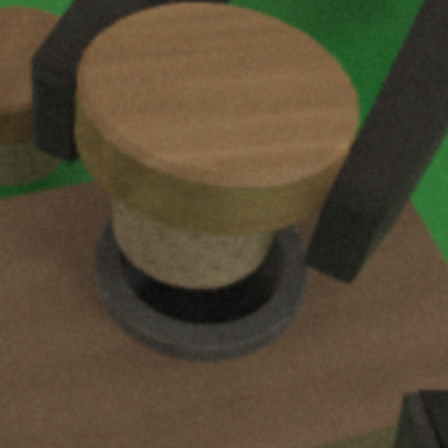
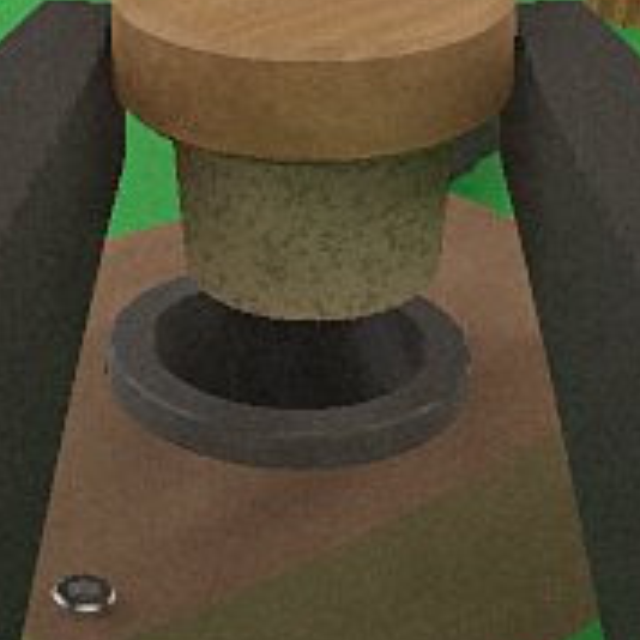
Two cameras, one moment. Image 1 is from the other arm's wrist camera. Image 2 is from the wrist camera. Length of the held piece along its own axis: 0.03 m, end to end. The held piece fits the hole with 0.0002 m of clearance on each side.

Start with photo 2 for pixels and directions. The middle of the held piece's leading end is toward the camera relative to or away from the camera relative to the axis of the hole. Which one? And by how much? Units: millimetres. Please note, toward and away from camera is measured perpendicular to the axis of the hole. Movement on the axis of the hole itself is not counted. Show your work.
Photo 2: lower end at (313, 258), hole at (289, 340)
Photo 1: lower end at (192, 225), hole at (202, 256)
Let g be the gap along the axis, d the offset away from photo 2's camera, and s the offset to the right in photo 2
s ≈ 1.8 mm
In photo 2 it looks 8.3 mm out along the axis: 0.87 g + 0.49 d = 8.3
In photo 1 it looks 4.7 mm out along the axis: 0.62 g - 0.74 d + 0.27 s = 4.7
Solving: g = 8.7 mm, d = 1.6 mm
Final answer: away, 1.6 mm
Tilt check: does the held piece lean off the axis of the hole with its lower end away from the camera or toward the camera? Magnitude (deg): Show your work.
If it were straight, the held piece would be seen about 64° from end-on
It's seen about 61° from end-on
Its rear end leans 64 - 61 = 3° toward the camera, so its lower end points away from the camera
Final answer: away, 3 deg
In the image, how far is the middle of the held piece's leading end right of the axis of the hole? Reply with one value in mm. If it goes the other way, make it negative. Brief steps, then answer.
Lower end at (313, 258), hole at (289, 340)
Gap along the axis ≈ 8.7 mm
Pushed straight in, it lands at (308, 334)
Its miss has a component of 18.2 px right
Scale that way ≈ 10.28 px/mm
Offset = 18.2 / 10.28 = 1.8 mm
Final answer: 1.8
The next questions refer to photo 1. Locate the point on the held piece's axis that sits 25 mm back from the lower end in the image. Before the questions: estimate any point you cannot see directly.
(216, 104)
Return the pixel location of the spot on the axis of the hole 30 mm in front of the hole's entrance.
(219, 123)
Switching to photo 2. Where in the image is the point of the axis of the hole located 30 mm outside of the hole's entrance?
(305, 61)
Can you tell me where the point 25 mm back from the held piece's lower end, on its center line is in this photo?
(313, 23)
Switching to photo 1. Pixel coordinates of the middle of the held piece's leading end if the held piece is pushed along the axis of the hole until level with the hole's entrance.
(188, 259)
